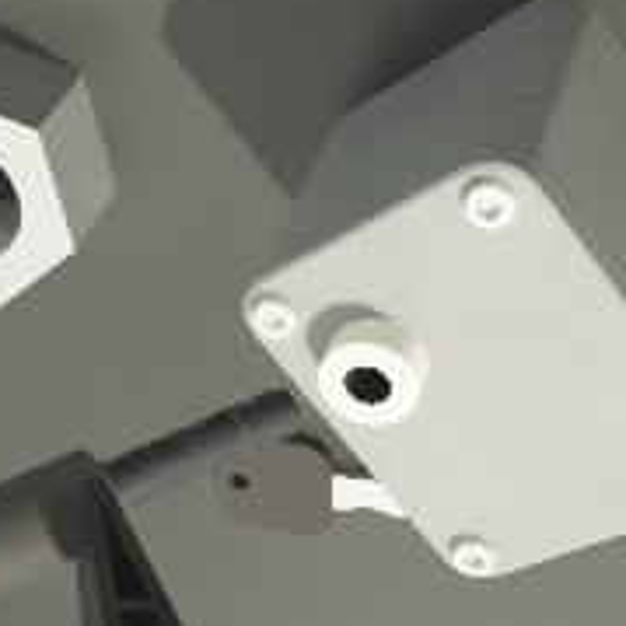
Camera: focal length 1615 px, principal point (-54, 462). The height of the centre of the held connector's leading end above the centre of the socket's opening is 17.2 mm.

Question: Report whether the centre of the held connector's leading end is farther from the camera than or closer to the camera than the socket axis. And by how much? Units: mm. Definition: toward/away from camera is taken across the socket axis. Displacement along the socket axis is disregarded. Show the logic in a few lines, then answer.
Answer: Tip at (291, 406), socket at (367, 385)
Gap along the axis ≈ 17.2 mm
Pushed straight in, it lands at (327, 330)
Its miss has a component of 35.4 px closer to the camera
Scale that way ≈ 5.92 px/mm
Offset = 35.4 / 5.92 = 6.0 mm
So: 6.0 mm closer

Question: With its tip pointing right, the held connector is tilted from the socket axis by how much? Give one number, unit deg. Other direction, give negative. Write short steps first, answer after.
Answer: Tip at (291, 406)
30 mm back along its center line: (94, 495)
If it were straight, that would be at (219, 563)
The difference has a component of 144.6 px left
At about 8.61 px/mm, that's 144.6 / 8.61 = 16.8 mm
Its rear end leans asin(16.8 / 30) = 34° that way, so its tip points right
So: 34

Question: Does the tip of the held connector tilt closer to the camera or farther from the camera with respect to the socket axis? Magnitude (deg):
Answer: 8° closer

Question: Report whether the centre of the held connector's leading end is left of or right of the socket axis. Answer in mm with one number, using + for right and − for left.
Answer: -7.8

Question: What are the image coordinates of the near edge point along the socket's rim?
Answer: (375, 367)

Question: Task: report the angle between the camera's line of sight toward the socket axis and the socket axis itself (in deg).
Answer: 39

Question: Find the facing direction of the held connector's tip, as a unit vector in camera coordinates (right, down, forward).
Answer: [0.86, -0.37, 0.35]
